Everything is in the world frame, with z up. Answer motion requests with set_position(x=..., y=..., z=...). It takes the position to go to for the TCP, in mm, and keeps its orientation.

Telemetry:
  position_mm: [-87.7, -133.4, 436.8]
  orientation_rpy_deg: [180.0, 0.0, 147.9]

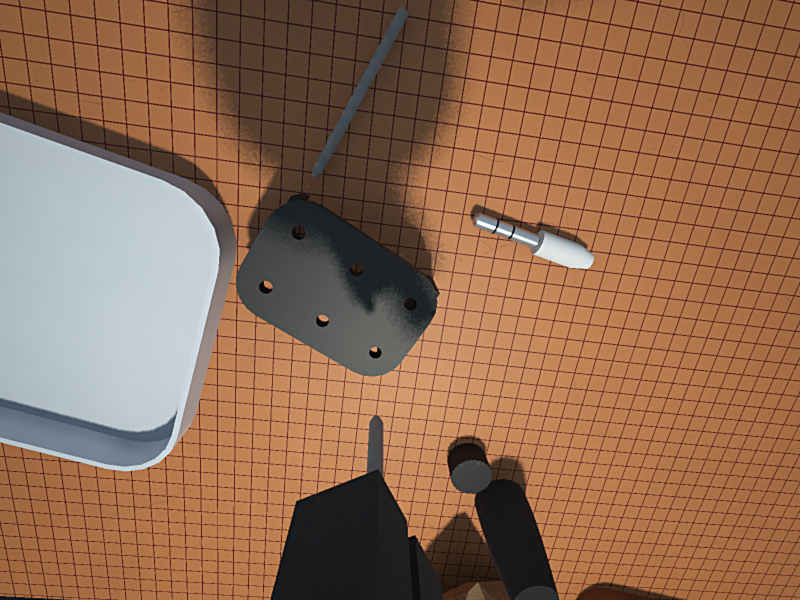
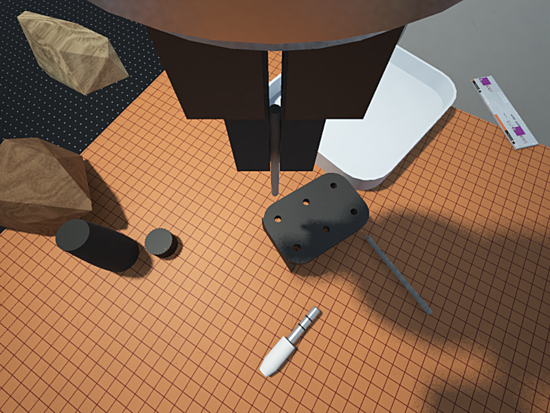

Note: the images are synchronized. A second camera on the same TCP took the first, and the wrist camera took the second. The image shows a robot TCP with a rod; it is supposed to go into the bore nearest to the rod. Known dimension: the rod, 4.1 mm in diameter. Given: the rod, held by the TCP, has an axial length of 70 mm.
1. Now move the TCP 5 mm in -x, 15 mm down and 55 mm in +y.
set_position(x=-92.7, y=-78.4, z=421.8)
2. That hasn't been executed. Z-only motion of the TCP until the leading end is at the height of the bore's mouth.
set_position(x=-87.7, y=-133.4, z=394.6)
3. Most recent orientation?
[180.0, 0.0, 147.9]
